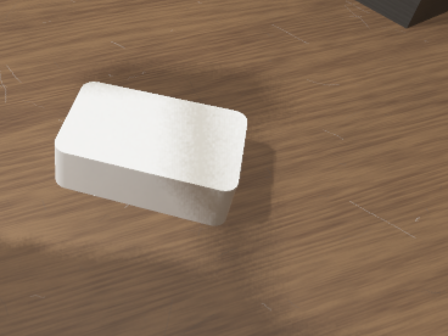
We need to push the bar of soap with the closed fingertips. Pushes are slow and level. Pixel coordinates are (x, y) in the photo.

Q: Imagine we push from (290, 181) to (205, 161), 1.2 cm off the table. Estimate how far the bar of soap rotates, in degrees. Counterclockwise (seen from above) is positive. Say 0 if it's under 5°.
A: 0
